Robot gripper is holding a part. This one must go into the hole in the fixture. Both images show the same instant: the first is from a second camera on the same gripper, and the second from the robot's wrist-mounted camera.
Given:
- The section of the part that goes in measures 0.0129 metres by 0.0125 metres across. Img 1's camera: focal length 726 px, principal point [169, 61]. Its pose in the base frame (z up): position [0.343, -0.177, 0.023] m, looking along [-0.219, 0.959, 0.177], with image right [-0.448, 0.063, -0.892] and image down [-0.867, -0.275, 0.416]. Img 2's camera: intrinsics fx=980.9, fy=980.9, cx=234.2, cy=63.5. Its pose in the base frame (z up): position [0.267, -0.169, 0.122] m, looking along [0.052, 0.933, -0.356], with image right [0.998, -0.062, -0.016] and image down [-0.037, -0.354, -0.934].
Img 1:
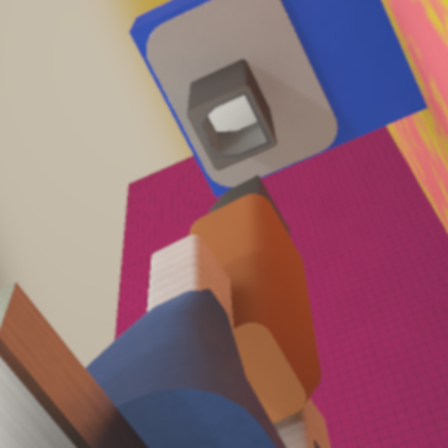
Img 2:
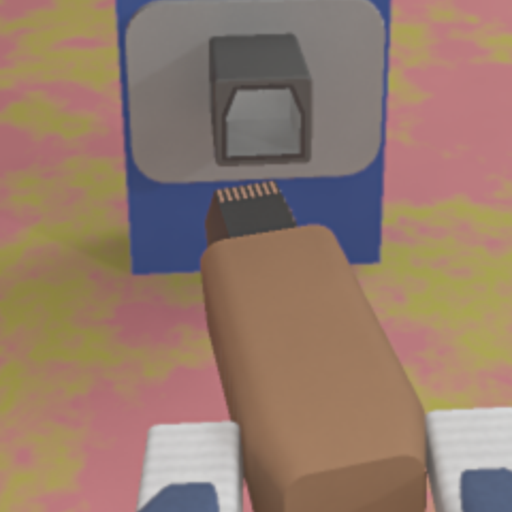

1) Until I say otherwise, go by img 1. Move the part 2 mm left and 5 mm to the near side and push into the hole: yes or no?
No. Swing the part's tail end 2° right and 6° to the far side, pivoting on its tip. Turn it 4° clockwise, as seen from its tail end. Then make that move, and guide it straight in.
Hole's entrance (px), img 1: [232, 129]
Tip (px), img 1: [246, 214]
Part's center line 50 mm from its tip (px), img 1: [245, 352]
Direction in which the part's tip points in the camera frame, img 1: [0.11, -0.17, 0.98]
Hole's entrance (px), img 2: [263, 122]
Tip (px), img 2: [247, 221]
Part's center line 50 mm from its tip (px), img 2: [338, 466]
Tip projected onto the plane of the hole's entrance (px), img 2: [233, 124]
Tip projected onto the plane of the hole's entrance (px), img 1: [241, 147]
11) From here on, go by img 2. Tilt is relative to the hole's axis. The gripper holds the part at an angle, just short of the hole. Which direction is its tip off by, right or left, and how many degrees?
Left, 6 degrees
